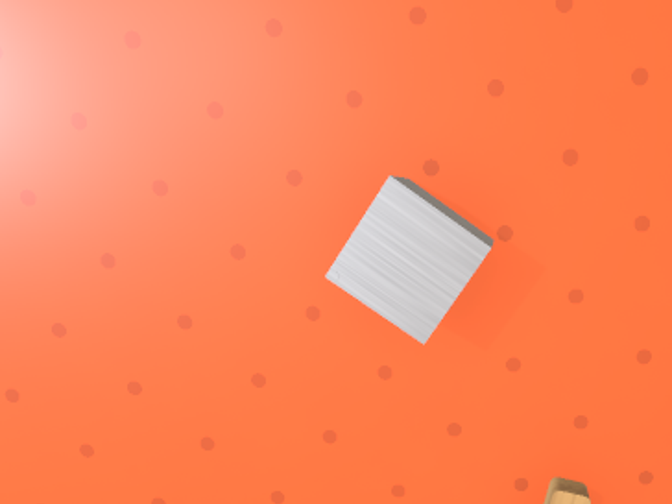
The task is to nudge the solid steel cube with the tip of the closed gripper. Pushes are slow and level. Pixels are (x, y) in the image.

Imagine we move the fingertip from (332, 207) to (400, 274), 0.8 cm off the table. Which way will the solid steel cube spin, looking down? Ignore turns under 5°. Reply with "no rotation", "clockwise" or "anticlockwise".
anticlockwise
